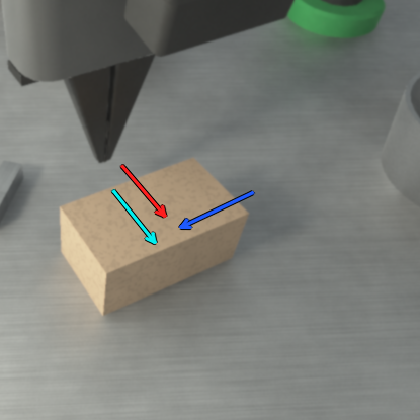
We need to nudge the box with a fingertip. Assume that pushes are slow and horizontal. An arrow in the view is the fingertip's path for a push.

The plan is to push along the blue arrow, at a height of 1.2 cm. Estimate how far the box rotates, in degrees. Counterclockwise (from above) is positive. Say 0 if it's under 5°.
0
